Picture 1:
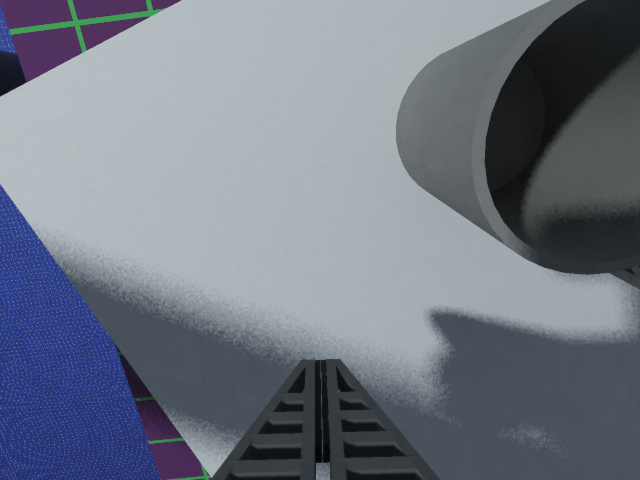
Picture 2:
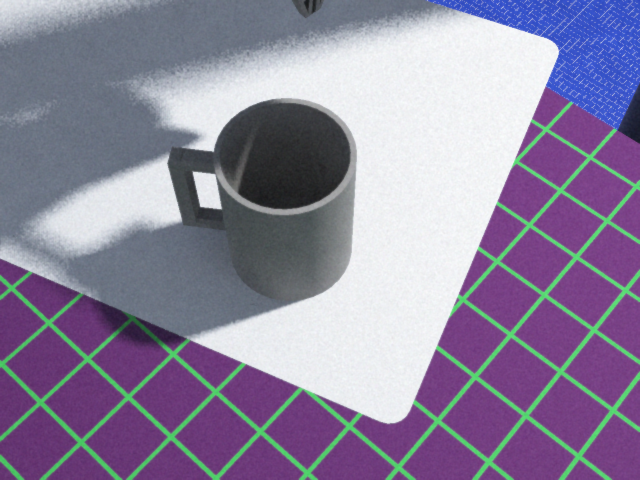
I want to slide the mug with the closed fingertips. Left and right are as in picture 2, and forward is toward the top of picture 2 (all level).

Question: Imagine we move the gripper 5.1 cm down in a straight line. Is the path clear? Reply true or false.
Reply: true
